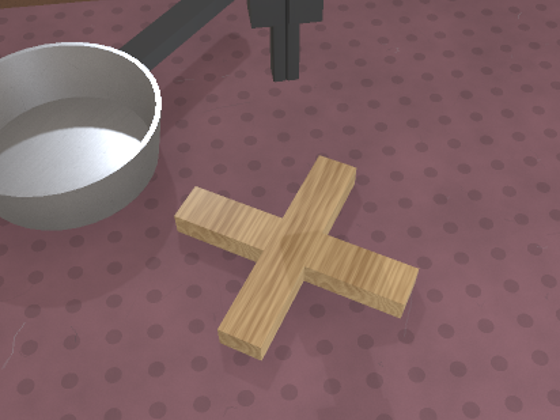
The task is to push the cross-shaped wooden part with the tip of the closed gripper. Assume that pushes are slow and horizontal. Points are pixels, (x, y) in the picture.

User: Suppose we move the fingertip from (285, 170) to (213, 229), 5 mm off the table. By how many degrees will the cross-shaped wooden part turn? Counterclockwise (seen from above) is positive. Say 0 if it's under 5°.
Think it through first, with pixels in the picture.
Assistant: In the picture, it goes mostly left.
The center of mass is at (292, 249).
The push's line passes above the center of mass.
Pushing left, above the center of mass, turns it counterclockwise.
Answer: 18
